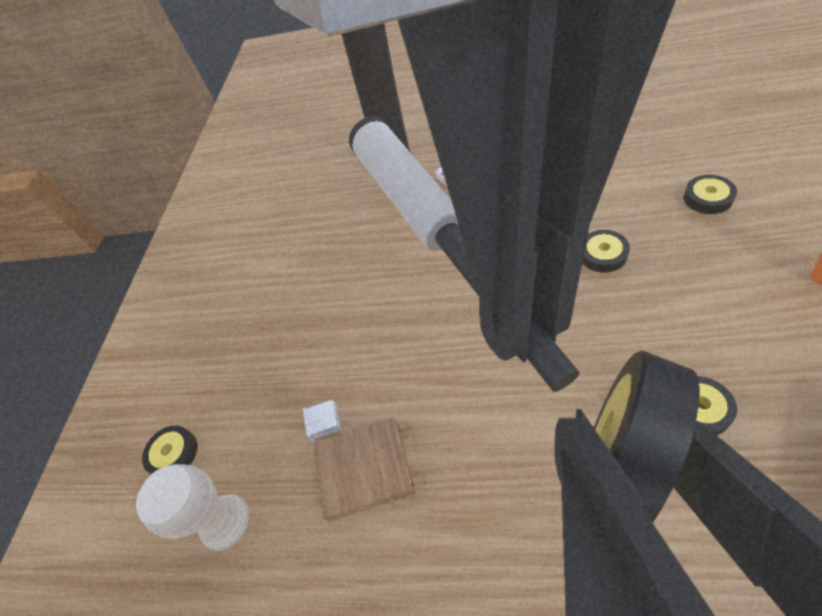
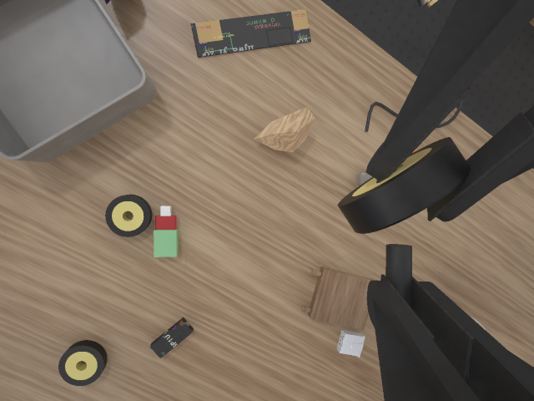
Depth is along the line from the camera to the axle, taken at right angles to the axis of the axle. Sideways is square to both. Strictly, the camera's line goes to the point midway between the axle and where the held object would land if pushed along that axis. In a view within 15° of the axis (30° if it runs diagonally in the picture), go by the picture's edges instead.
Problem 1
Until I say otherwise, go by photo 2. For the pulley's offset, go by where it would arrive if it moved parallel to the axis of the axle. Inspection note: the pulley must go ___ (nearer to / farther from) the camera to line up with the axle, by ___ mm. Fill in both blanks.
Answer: Farther from, 2.4 mm
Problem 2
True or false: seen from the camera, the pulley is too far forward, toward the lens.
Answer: True
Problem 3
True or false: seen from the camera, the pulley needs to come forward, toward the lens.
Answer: False
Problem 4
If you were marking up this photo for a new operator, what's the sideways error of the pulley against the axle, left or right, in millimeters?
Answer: Right, 3.1 mm
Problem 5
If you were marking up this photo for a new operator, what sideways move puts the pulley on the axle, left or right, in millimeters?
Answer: Left, 3.1 mm
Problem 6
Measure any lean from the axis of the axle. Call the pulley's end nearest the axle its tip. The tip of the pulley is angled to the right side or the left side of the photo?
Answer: It is angled to the right side.
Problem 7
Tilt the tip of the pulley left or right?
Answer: Left
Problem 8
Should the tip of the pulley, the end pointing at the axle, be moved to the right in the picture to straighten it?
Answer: No
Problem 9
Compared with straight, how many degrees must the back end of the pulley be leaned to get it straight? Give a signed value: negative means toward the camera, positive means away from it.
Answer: +15°
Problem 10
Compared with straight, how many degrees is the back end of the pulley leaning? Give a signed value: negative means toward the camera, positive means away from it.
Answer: -15°
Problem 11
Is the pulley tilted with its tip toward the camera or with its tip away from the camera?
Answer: It's tilted 15° with its tip away from the camera.
